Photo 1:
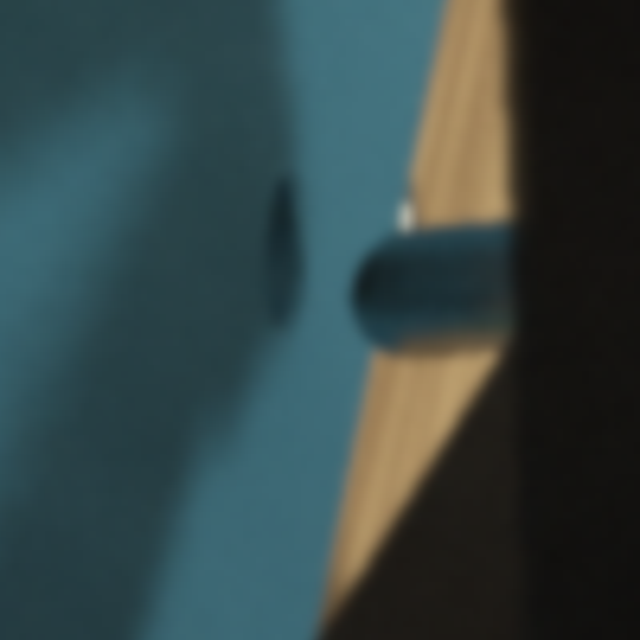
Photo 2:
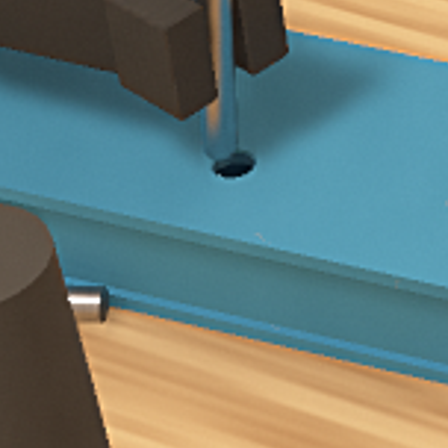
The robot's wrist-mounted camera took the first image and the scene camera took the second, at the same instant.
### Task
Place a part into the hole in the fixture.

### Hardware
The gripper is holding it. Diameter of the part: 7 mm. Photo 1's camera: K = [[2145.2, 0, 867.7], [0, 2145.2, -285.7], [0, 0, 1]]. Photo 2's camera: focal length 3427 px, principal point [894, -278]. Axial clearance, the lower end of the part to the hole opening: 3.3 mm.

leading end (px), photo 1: [352, 299]
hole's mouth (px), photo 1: [287, 253]
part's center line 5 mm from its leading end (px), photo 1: [445, 290]
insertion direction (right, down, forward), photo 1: [-1.00, 0.03, -0.01]
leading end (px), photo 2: [220, 156]
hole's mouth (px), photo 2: [233, 163]
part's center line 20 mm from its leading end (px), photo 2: [216, 71]
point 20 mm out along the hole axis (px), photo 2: [222, 79]
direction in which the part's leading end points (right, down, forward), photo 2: [-0.06, 0.87, 0.50]
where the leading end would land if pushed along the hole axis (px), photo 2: [222, 170]
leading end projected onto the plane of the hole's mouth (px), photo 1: [291, 301]
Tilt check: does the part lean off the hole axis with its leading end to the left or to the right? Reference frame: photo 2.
left
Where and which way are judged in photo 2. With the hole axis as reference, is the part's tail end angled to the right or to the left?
right
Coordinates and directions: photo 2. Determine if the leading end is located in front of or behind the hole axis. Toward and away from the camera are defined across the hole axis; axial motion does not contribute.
in front
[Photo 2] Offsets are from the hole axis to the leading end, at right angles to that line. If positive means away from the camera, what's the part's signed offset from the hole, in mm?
-1.6 mm
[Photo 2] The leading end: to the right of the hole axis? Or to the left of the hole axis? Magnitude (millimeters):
2.3 mm left
